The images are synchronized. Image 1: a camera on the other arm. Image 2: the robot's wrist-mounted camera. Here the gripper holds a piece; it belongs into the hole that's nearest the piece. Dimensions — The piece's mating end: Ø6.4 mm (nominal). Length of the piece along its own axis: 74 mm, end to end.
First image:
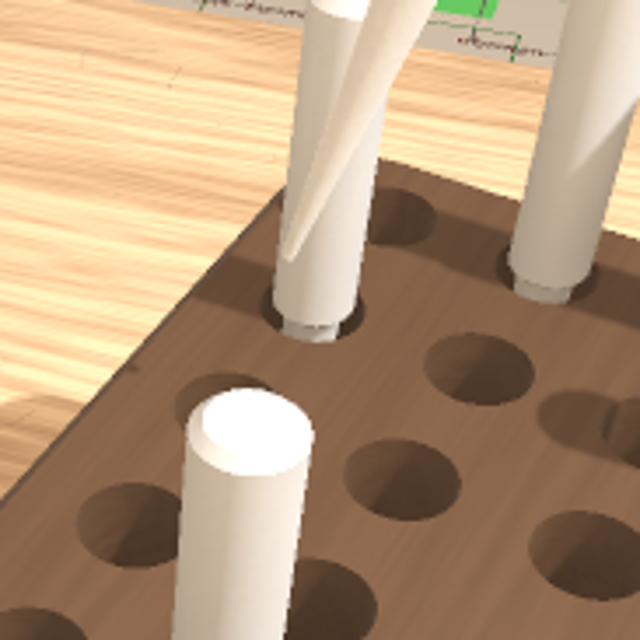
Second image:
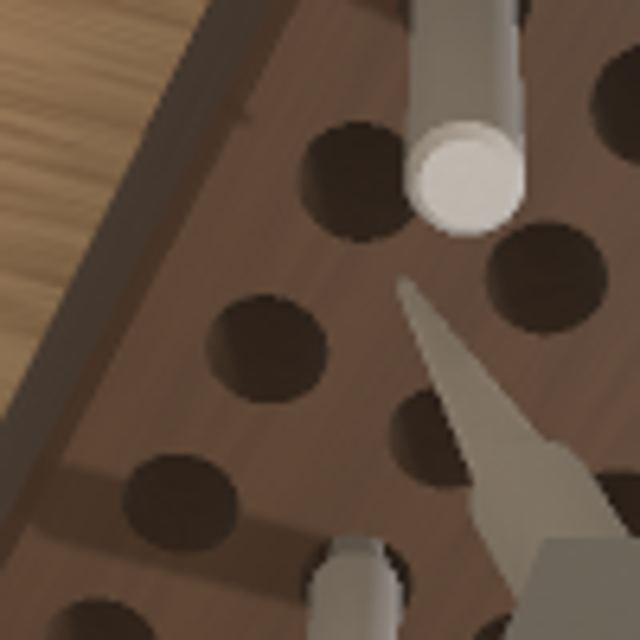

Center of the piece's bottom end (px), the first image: (287,255)
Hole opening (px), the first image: (229,409)
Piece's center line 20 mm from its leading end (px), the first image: (370,71)
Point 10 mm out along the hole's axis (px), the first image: (236,334)
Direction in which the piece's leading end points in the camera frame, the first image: [-0.23, 0.67, 0.71]
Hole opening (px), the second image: (361,183)
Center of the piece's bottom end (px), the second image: (402,284)
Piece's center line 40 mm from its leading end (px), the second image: (543,517)
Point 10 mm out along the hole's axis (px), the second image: (357,231)
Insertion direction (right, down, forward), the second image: [-0.05, -0.60, 0.80]
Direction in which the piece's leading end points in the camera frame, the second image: [-0.31, -0.55, 0.78]
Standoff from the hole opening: 20 mm
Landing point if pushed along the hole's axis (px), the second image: (406,185)
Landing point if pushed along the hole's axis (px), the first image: (269,411)
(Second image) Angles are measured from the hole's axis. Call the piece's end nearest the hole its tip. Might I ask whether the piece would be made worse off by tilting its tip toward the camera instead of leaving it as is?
No
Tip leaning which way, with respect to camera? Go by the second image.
Away from the camera.
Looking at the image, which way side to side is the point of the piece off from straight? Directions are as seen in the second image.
Left
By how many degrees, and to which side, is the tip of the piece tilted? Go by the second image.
14.8° to the left
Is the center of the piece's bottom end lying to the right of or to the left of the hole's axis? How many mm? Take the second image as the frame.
Right, 4 mm
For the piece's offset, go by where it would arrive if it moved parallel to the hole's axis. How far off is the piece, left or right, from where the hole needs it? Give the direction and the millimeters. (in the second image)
4 mm right
